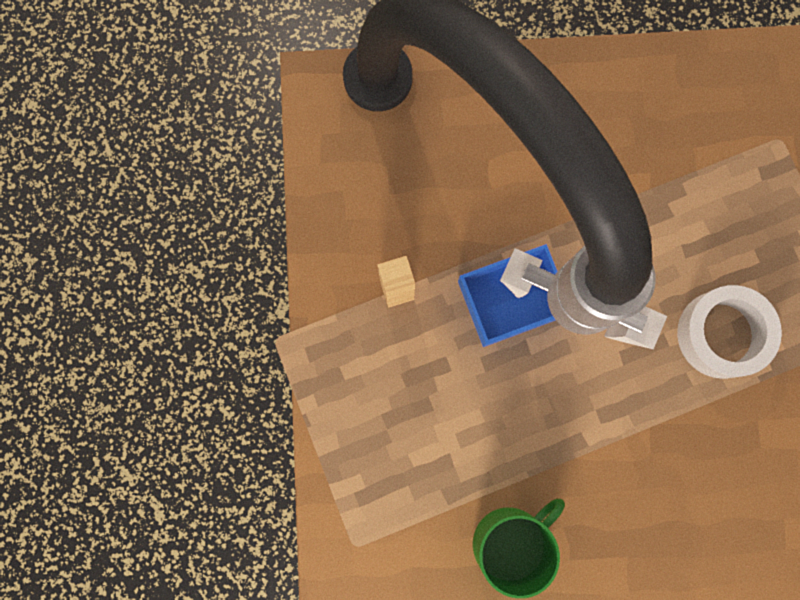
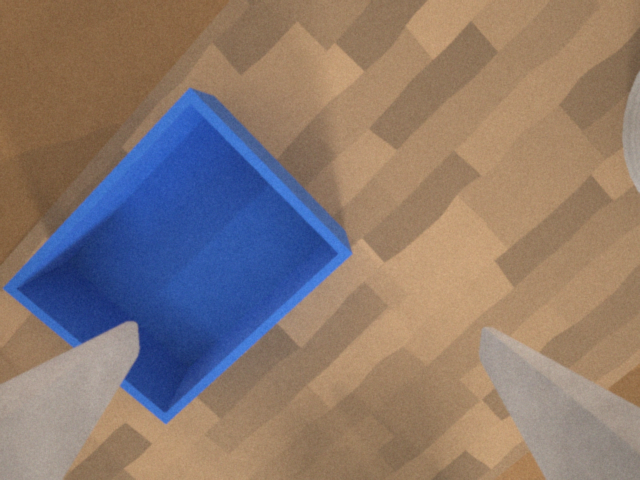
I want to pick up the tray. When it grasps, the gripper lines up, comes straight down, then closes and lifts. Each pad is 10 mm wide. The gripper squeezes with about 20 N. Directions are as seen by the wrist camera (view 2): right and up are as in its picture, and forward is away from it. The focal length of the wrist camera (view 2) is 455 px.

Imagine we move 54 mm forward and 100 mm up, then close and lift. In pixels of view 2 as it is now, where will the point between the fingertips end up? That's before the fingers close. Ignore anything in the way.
(313, 79)

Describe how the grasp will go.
A finger catches its edge, and pushes it aside.

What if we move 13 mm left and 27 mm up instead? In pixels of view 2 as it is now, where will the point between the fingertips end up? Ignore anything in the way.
(269, 251)

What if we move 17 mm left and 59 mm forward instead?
(274, 310)

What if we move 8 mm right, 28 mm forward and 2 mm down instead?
(332, 327)

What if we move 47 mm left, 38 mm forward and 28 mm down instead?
(193, 389)

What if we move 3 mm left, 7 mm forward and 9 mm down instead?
(300, 362)

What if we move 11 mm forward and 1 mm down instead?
(311, 333)

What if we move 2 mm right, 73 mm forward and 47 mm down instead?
(318, 405)
